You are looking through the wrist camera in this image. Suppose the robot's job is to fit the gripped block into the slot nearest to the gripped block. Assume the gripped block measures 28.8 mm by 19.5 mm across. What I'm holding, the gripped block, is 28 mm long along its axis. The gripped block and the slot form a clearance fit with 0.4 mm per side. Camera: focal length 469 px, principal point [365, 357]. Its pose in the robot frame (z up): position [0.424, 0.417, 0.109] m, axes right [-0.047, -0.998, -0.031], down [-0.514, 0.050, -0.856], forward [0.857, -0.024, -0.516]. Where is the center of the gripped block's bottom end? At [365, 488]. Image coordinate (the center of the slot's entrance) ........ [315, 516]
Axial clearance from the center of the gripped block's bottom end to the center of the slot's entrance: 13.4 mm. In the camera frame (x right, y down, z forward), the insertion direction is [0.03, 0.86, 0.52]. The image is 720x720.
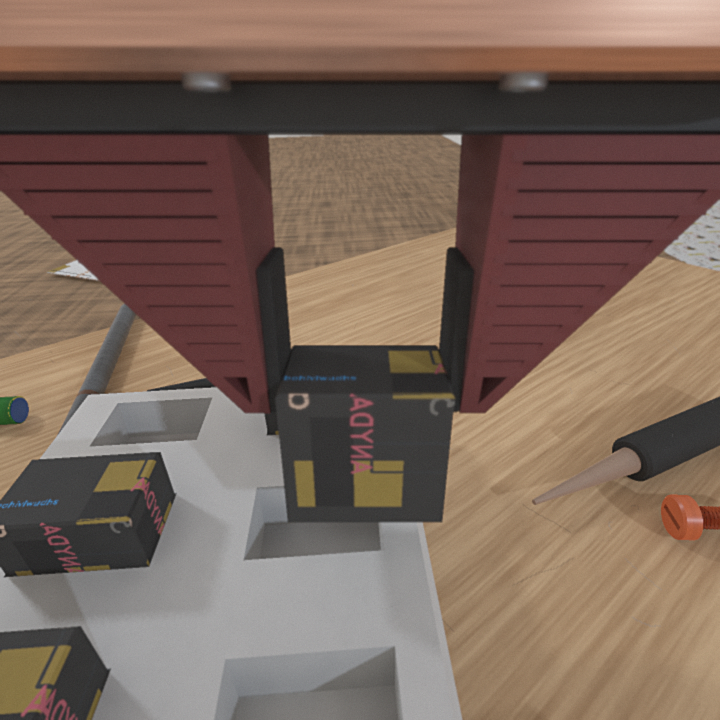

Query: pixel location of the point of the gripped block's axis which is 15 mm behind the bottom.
[365, 427]
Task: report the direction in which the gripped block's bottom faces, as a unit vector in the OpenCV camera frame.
[0.00, 0.89, 0.45]
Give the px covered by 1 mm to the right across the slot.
4.4
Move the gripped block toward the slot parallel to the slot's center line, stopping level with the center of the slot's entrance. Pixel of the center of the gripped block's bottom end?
[366, 531]
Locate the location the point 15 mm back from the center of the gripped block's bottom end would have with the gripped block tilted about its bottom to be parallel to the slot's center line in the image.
[362, 431]
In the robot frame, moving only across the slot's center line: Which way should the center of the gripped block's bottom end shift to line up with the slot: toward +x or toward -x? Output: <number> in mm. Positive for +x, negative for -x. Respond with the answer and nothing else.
4.9
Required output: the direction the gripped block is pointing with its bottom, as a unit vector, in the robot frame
[-0.08, 0.03, -1.00]
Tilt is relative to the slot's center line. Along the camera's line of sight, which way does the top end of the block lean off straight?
Away from the camera
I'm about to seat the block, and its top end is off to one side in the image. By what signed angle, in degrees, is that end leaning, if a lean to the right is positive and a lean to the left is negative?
2°
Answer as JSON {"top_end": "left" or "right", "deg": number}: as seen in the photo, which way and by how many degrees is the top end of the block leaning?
{"top_end": "right", "deg": 2}
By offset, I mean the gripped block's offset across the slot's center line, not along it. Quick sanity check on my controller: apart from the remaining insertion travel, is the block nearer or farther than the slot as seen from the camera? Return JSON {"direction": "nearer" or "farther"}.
{"direction": "nearer"}
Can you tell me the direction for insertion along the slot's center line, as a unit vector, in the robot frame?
[0.00, 0.00, -1.00]
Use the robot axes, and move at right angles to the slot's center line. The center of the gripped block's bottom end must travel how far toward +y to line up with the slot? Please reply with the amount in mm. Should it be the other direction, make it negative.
11.4
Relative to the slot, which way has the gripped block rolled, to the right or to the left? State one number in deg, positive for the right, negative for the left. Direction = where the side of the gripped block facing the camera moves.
-3
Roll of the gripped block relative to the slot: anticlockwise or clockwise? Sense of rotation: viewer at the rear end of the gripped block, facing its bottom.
Clockwise
